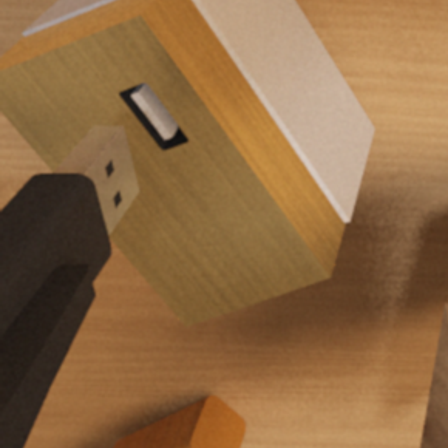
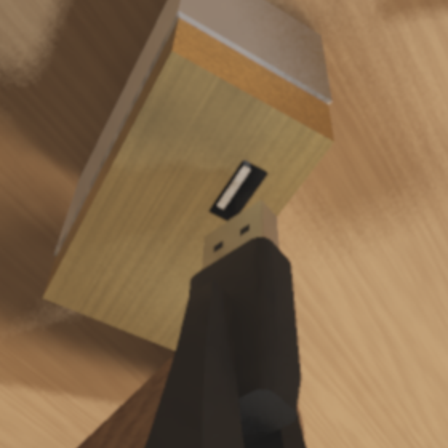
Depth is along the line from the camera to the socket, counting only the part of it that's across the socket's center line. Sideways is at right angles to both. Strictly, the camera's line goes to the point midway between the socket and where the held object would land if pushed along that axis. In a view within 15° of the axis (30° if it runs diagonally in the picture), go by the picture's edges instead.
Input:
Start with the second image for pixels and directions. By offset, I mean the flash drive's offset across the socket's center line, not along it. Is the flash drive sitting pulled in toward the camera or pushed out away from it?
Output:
Pulled in toward the camera, 1.0 mm.
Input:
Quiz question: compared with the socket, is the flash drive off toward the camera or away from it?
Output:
Toward it
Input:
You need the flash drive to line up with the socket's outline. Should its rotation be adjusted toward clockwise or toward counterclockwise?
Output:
It should be adjusted toward counterclockwise.
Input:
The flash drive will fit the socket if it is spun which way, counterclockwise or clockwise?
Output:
counterclockwise
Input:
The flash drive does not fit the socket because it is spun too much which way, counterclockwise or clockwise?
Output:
clockwise
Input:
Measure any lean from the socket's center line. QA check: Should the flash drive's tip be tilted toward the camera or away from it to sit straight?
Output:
The tip should be tilted 2° toward the camera.
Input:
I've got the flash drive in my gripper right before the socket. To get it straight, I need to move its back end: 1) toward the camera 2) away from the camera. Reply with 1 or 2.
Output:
2
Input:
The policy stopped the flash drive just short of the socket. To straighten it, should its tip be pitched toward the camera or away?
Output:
Its tip should be pitched toward the camera.
